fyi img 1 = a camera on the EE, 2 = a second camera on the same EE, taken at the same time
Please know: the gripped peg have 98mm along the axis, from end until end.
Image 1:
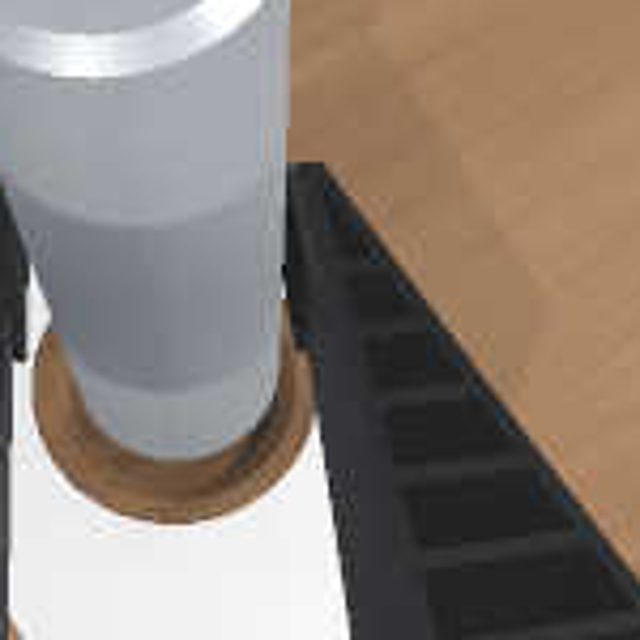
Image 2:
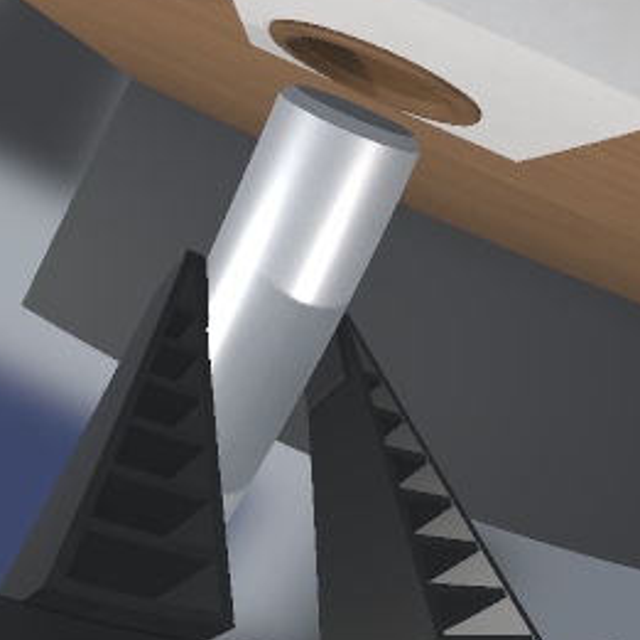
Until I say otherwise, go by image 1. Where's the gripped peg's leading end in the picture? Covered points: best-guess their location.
(178, 371)

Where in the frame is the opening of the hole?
(176, 385)

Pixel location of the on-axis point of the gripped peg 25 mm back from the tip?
(167, 303)

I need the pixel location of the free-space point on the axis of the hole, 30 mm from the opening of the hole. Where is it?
(195, 356)

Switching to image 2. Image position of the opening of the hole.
(371, 79)

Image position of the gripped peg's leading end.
(355, 110)

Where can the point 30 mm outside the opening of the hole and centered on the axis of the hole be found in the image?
(297, 242)

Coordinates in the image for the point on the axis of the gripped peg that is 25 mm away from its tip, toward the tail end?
(296, 240)

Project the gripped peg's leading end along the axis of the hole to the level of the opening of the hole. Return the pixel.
(368, 79)

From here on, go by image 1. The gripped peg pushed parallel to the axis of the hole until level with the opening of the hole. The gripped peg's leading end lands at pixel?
(175, 376)

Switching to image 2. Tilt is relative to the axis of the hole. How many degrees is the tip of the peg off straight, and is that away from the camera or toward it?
14°, toward the camera

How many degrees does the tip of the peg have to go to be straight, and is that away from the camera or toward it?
14°, away from the camera

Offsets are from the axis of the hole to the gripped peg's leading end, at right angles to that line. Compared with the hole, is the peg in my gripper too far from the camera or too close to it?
It's too far from the camera.

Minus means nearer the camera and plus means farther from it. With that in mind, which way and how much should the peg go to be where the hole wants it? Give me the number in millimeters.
-1 mm
